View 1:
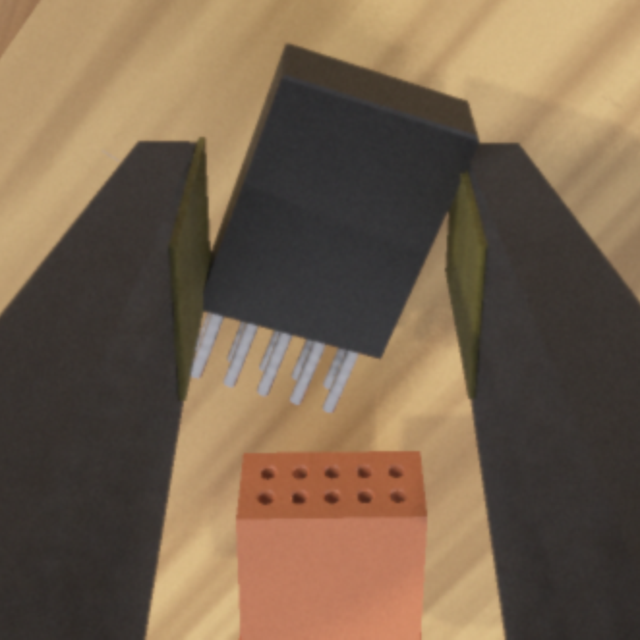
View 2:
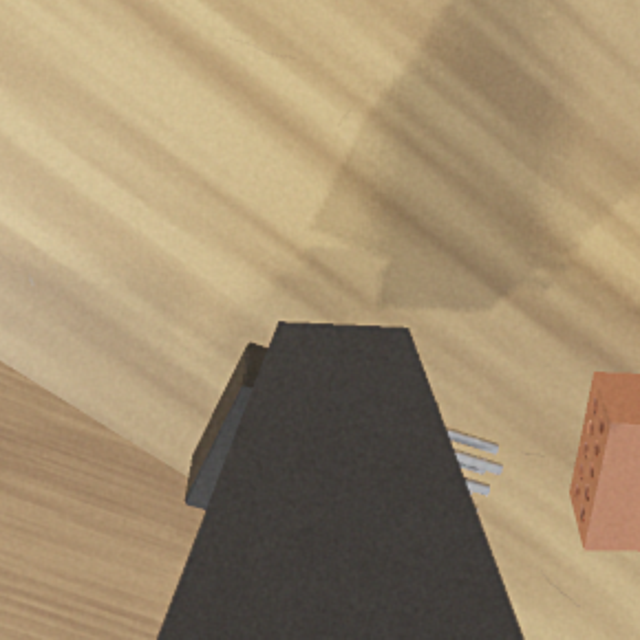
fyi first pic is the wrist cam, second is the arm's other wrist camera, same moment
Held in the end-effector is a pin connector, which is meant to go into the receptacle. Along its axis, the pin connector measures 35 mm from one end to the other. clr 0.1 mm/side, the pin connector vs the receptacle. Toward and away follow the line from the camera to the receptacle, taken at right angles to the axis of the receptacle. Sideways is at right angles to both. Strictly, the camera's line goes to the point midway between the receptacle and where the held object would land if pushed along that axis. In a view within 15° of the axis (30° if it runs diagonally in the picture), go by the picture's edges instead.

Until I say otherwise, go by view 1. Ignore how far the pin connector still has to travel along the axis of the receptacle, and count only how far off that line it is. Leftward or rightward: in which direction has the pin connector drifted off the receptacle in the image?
Leftward
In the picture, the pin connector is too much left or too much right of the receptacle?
Too much left
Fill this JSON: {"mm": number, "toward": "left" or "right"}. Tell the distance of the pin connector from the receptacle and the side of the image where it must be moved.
{"mm": 7.1, "toward": "right"}
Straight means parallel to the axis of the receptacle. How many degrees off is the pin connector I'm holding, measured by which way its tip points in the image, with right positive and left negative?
-18.8°
